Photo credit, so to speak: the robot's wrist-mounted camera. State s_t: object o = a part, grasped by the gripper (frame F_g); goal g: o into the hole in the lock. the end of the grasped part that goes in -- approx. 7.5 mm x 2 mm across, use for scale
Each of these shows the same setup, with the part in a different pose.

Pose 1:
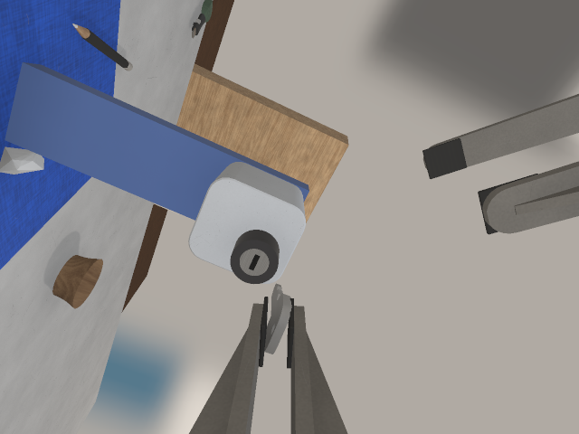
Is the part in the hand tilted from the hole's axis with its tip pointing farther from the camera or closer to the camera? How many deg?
Farther, 7°
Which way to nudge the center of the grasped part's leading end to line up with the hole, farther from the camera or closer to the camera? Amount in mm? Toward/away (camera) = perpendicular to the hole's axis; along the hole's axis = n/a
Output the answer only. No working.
Closer, 5.0 mm
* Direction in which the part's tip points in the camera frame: [-0.03, -0.19, 0.98]
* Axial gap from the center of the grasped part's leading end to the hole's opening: 10.4 mm

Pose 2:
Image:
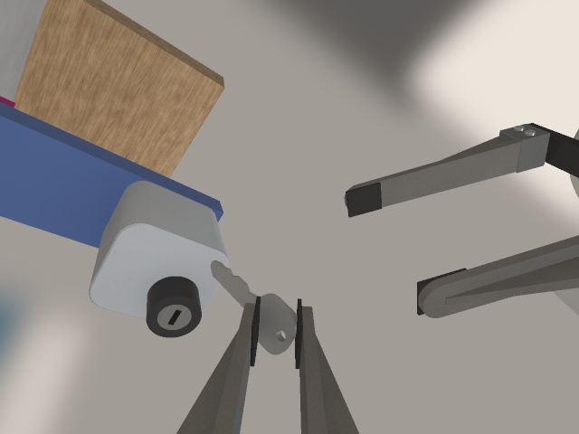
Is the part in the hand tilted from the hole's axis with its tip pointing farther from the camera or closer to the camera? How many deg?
Closer, 19°
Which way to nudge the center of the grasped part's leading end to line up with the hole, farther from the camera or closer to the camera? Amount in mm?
Farther, 24.9 mm
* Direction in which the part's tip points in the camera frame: [-0.70, -0.57, 0.44]
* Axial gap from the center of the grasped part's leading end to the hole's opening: 1.3 mm

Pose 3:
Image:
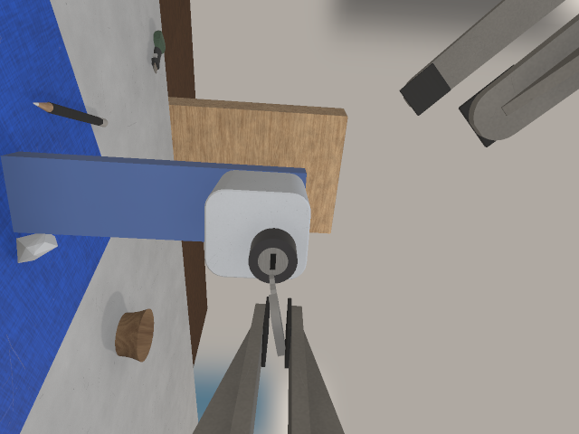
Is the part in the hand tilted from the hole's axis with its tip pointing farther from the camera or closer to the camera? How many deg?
Closer, 1°
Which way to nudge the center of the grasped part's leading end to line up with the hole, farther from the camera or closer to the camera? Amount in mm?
Closer, 3.8 mm
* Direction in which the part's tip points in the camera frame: [-0.10, -0.33, 0.94]
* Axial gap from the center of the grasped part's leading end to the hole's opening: 7.1 mm

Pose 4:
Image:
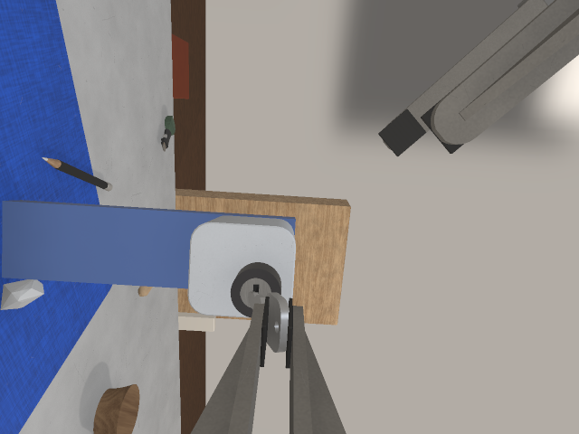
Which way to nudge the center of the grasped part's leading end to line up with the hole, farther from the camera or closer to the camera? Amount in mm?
Closer, 0.9 mm
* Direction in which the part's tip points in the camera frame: [-0.35, -0.08, 0.93]
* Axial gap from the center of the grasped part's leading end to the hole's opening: 1.4 mm
